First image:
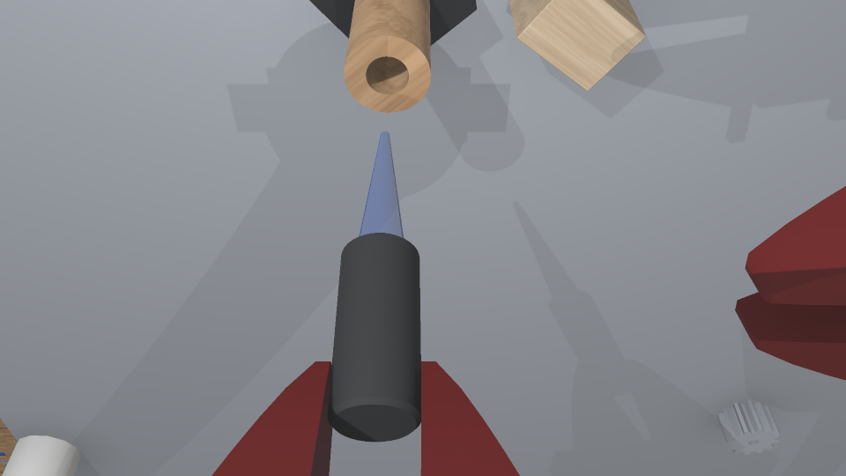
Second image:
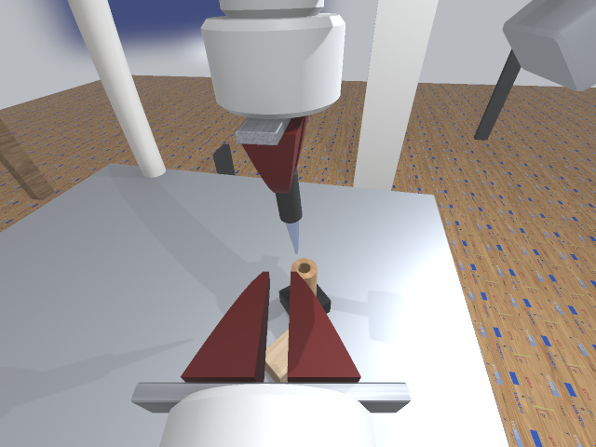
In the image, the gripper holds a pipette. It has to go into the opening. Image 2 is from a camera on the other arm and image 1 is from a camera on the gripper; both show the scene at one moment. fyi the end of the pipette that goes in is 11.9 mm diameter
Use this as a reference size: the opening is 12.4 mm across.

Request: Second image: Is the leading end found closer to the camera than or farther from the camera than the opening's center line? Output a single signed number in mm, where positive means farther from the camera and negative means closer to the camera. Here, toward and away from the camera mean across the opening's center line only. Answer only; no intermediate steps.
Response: 1.3

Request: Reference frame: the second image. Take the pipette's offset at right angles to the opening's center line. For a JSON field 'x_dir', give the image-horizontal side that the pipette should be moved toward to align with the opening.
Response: right

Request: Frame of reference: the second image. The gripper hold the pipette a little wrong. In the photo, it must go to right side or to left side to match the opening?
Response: Right side

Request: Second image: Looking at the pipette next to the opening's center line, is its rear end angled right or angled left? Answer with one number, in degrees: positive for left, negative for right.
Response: 4.5

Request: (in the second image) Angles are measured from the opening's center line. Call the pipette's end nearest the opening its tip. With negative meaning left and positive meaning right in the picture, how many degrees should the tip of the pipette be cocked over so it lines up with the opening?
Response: -4.5°
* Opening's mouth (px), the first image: [387, 76]
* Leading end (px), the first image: [385, 134]
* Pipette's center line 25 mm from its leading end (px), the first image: [382, 200]
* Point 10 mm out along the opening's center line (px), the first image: [386, 95]
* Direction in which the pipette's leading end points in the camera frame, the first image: [-0.01, -0.76, 0.66]
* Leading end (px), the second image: [296, 253]
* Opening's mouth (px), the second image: [304, 268]
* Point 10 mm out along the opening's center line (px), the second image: [304, 261]
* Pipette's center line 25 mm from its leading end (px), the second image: [293, 233]
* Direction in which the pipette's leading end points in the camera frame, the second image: [0.10, 0.75, 0.65]
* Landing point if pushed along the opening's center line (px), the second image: [297, 267]
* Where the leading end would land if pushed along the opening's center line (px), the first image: [387, 95]

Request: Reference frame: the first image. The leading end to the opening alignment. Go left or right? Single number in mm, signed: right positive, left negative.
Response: -0.5
